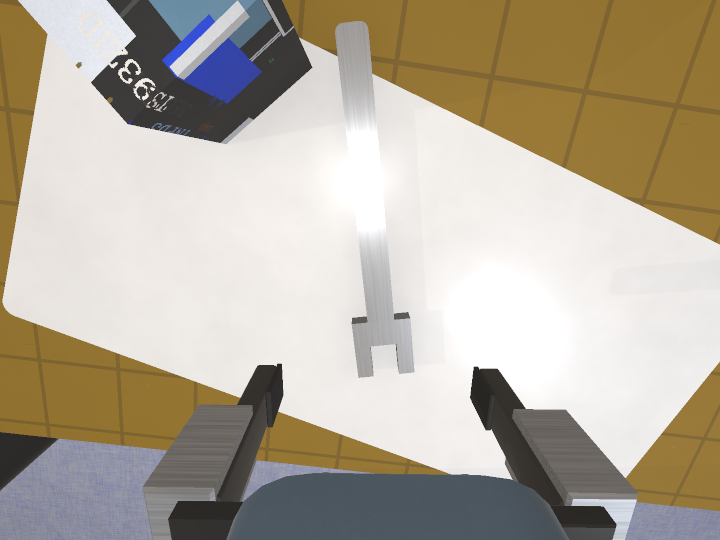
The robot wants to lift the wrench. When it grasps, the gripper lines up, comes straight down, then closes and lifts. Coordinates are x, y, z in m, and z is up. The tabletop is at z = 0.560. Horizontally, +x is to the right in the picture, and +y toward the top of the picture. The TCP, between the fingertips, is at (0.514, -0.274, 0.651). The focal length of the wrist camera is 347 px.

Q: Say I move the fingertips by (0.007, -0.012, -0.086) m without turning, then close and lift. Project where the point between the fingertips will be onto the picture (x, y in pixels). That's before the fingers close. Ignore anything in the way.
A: (381, 326)

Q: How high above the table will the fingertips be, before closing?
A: 0.006 m

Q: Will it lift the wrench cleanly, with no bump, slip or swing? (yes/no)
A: no

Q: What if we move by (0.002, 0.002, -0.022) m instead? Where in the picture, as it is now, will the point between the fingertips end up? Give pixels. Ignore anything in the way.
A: (379, 352)

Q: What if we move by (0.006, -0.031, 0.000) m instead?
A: (388, 435)

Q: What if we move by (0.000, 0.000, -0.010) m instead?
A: (376, 368)

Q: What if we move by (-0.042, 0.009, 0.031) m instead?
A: (270, 406)
